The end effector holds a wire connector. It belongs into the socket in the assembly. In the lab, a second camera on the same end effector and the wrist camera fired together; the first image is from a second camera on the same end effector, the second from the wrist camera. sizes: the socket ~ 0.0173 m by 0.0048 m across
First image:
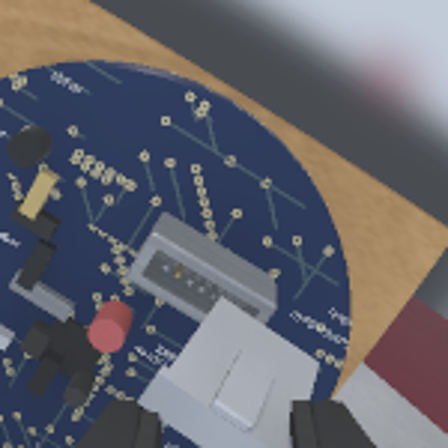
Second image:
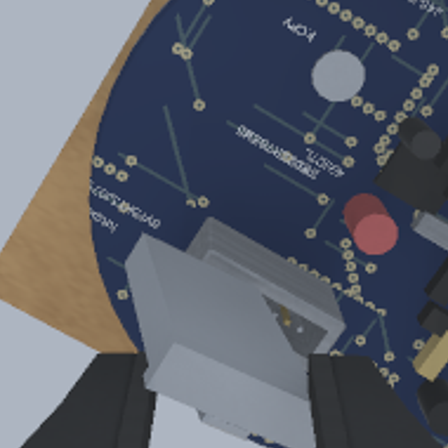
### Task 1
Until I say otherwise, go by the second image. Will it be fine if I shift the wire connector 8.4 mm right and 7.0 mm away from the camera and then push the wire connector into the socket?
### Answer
Not yet. Tilt the wire connector's rear end 11° left, pivoting on its leading end. Then make that move, and slide it straight in.
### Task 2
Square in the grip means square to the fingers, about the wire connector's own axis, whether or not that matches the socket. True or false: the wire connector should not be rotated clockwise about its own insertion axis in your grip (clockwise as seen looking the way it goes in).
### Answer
True
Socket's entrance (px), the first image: [200, 293]
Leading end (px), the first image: [262, 340]
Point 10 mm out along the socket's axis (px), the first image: [194, 321]
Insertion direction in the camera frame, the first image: [0.07, -0.21, 0.97]
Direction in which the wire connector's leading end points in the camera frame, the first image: [0.26, -0.19, 0.95]
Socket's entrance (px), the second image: [262, 314]
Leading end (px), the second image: [192, 275]
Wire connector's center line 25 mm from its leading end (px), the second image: [241, 394]
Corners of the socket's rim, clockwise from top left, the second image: [215, 267], [328, 331], [308, 359], [195, 297]
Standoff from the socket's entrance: 1.7 mm
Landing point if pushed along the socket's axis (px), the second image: [192, 269]
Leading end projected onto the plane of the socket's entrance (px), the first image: [262, 335]
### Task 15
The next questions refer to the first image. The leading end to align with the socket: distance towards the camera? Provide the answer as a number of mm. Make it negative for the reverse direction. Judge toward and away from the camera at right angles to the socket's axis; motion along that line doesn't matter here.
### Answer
5.6
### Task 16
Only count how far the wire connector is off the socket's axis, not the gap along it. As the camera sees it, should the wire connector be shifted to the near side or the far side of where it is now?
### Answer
the near side
